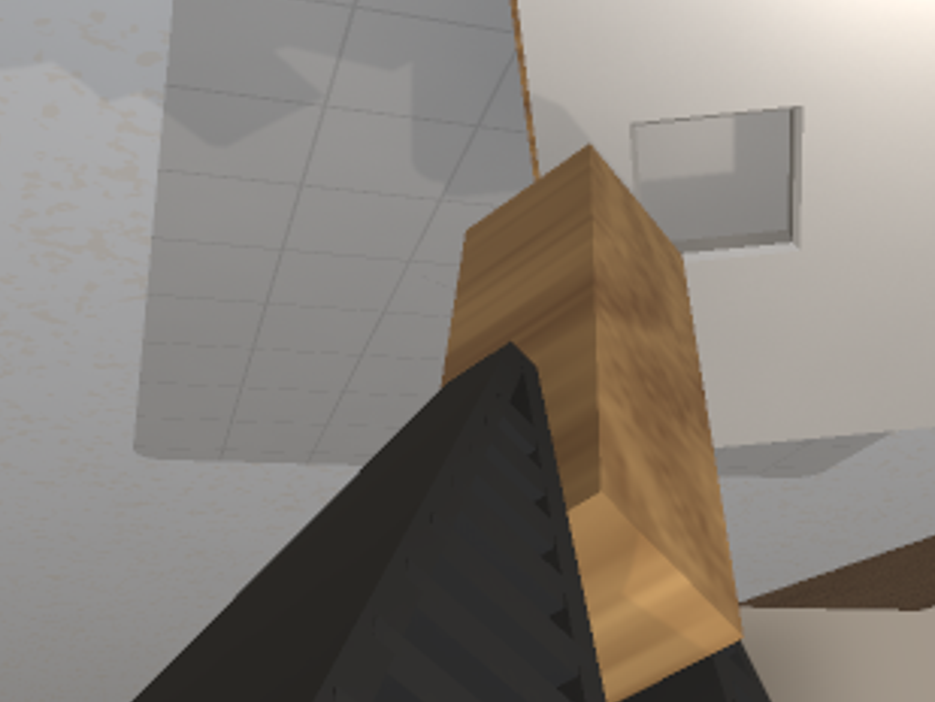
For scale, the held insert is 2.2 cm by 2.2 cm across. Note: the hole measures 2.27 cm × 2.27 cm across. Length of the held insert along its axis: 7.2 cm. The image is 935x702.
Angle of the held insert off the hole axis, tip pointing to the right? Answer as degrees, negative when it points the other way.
1
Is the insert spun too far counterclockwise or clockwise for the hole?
Counterclockwise
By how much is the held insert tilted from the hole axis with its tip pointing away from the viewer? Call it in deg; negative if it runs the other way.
5
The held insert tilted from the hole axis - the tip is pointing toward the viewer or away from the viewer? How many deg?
Away, 5°
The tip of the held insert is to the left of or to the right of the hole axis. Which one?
Left
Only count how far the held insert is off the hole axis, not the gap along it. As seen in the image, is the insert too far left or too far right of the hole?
Too far left
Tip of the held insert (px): (574, 243)
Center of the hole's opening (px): (717, 189)
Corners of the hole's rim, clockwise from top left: (636, 129), (796, 112), (793, 246), (645, 260)
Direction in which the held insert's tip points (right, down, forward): [0.00, -0.54, 0.84]
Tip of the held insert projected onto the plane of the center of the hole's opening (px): (572, 208)
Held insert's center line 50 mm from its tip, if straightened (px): (591, 494)
